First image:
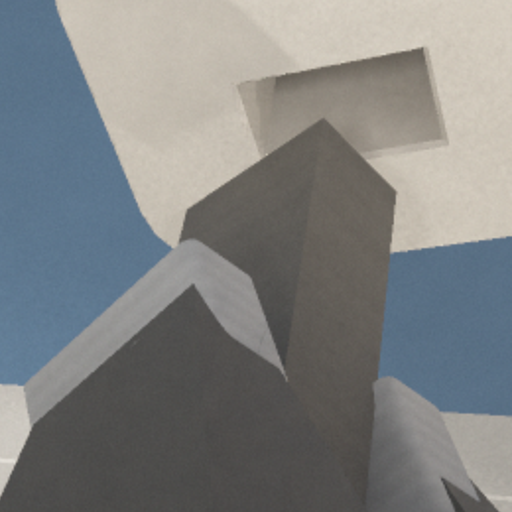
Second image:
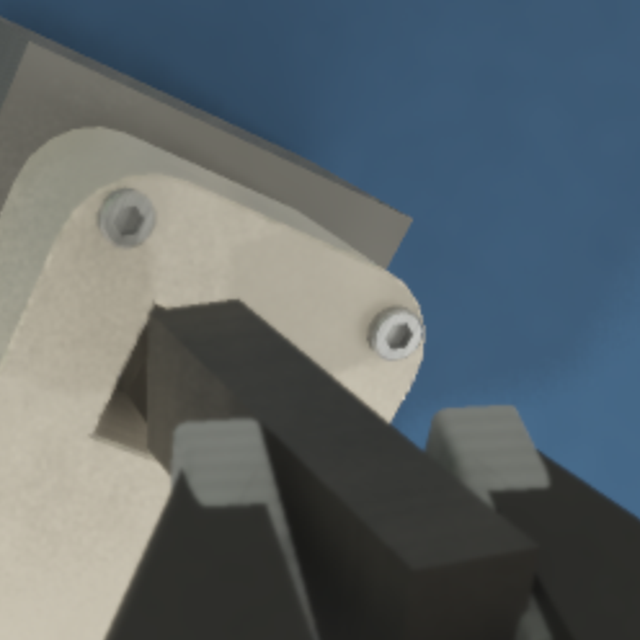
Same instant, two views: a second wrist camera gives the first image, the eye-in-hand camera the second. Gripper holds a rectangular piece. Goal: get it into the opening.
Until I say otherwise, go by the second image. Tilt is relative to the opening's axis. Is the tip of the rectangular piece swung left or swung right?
It's swung left.

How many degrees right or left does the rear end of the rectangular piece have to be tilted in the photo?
6° left.

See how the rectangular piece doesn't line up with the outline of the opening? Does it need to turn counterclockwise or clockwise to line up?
clockwise

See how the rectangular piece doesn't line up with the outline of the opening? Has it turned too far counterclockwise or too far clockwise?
counterclockwise

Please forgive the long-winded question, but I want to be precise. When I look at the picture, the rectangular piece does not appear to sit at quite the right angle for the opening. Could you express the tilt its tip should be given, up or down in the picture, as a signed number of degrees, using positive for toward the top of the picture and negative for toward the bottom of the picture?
-3°

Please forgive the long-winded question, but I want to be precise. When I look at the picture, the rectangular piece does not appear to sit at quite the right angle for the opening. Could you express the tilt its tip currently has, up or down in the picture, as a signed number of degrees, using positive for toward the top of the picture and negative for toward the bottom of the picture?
+3°

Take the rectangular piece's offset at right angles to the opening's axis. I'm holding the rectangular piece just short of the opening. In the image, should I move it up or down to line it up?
down
